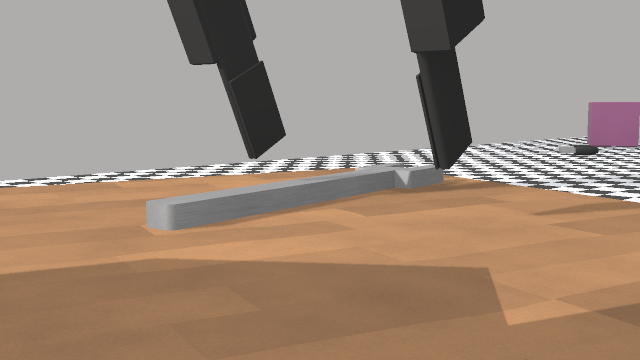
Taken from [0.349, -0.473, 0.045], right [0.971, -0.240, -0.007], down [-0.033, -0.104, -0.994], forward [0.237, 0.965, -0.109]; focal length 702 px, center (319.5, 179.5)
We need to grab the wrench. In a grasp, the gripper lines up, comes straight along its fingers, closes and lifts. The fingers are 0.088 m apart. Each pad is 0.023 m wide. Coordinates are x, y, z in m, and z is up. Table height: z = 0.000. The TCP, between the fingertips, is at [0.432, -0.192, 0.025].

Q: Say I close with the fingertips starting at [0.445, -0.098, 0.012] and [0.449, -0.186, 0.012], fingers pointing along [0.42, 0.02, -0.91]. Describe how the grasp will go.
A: It slips out of the fingers as they lift.
